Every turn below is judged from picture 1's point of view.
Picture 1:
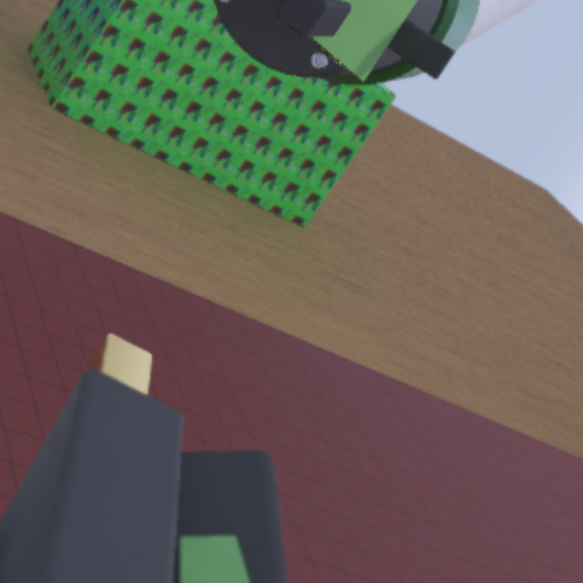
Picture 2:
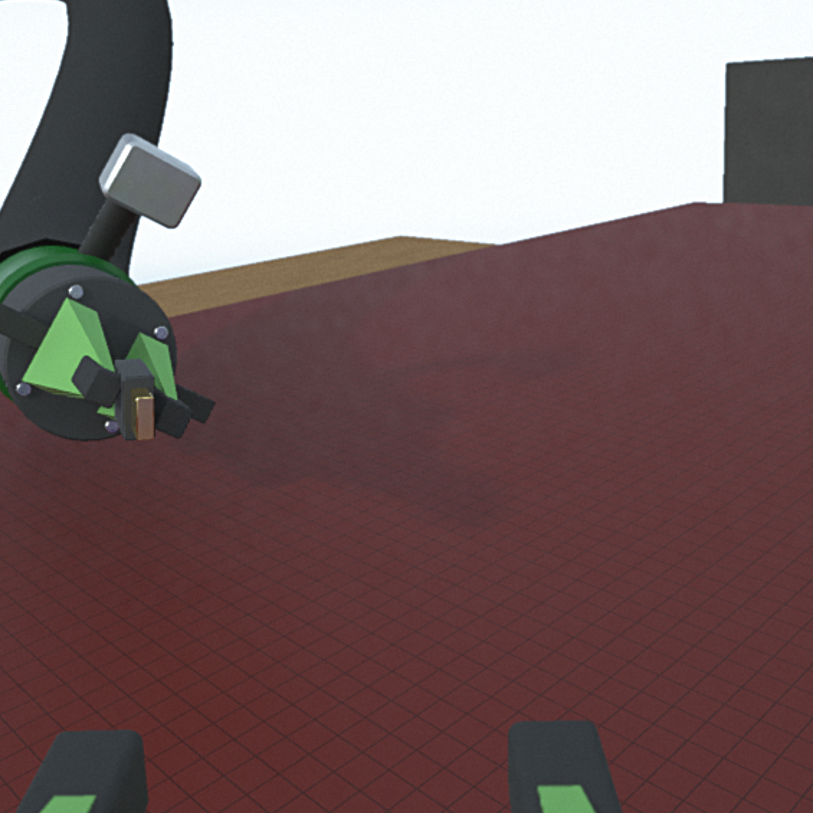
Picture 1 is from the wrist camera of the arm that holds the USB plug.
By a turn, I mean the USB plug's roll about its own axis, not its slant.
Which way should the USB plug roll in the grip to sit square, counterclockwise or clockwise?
counterclockwise

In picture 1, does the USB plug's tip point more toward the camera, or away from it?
away

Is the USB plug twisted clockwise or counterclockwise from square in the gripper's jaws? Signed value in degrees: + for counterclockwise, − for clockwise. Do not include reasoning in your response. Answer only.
-29
